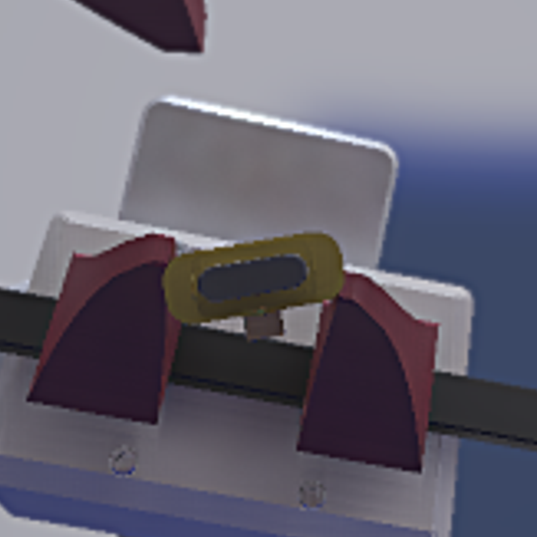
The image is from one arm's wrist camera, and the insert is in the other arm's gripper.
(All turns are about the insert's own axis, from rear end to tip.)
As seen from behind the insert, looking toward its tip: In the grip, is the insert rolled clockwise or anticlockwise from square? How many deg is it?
Clockwise, 21°
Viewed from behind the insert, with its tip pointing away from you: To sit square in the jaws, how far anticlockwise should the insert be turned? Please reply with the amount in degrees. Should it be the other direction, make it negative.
21
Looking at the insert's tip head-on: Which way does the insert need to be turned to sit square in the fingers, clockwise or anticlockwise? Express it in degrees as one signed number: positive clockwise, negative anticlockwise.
21
